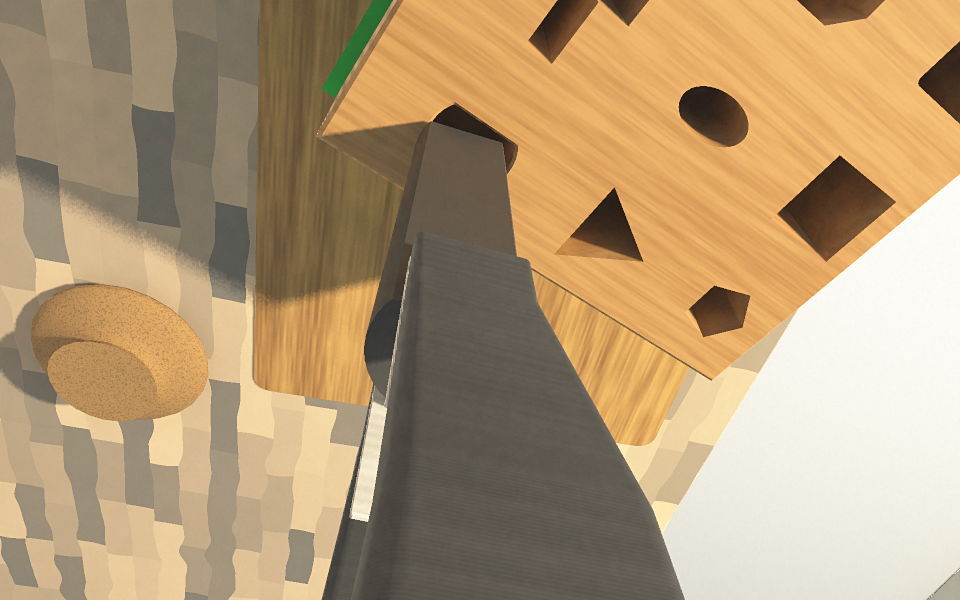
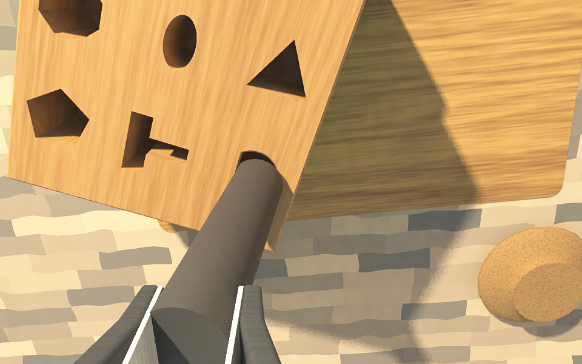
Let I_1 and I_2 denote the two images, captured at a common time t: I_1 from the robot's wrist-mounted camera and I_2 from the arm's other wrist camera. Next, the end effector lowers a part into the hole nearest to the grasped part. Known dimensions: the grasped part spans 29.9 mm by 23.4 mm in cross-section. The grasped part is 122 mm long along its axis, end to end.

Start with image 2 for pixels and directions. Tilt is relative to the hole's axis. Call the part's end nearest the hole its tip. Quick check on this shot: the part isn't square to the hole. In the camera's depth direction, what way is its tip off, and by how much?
Toward the camera, 2°
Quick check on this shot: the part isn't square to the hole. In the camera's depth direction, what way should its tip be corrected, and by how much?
Away from the camera, 2°
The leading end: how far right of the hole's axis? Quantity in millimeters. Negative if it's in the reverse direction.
3.7
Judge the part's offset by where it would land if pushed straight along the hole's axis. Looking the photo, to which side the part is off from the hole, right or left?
Right
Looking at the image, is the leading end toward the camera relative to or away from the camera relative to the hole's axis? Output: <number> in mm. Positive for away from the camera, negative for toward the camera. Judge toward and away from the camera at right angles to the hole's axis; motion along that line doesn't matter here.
2.0
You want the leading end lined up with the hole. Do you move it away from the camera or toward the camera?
toward
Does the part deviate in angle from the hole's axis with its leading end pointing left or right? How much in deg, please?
right, 6°
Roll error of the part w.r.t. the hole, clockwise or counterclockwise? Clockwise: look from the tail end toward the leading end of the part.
counterclockwise
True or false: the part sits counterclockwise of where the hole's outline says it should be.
True.
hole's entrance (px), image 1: (470, 146)
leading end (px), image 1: (459, 156)
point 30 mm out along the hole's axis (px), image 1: (468, 186)
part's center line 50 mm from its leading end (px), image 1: (455, 211)
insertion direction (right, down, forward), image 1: [0.01, -0.57, 0.82]
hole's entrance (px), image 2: (251, 177)
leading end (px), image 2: (256, 183)
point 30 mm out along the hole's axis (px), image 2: (246, 200)
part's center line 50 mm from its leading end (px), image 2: (236, 228)
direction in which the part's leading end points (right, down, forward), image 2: [0.12, -0.40, 0.91]
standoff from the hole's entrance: 2.8 mm
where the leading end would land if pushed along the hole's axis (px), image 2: (257, 181)
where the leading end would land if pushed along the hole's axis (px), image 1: (459, 152)
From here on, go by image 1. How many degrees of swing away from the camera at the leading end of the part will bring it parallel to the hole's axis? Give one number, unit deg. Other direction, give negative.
-7
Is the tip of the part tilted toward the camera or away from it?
away
